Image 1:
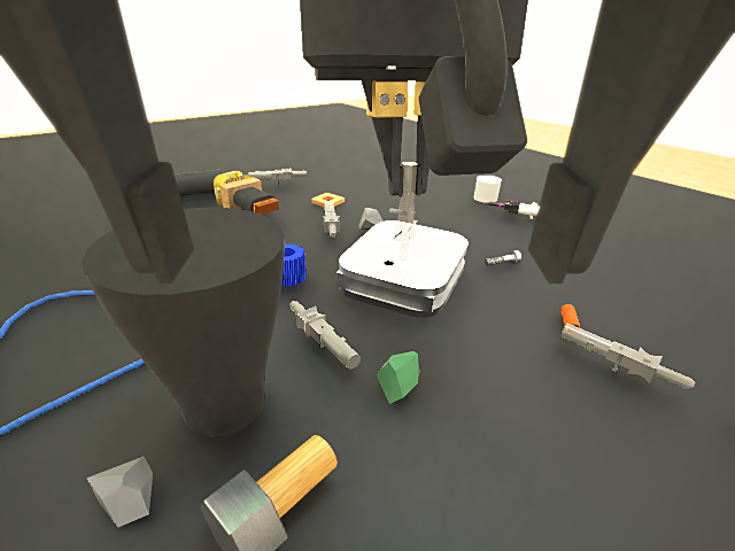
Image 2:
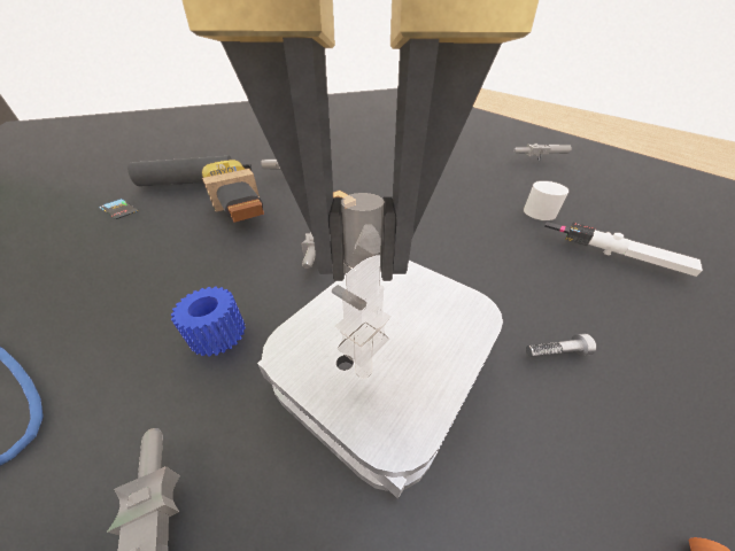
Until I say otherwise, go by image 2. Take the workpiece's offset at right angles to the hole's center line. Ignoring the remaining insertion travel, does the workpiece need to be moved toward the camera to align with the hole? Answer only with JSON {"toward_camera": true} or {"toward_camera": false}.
{"toward_camera": false}

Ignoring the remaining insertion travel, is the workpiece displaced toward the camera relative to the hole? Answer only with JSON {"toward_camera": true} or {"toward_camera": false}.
{"toward_camera": true}

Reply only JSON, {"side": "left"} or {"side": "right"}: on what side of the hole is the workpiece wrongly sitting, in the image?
{"side": "right"}

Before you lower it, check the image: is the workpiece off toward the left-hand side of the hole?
No

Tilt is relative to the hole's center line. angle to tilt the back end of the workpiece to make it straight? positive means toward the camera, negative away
+3°

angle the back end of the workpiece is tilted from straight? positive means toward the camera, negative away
-3°
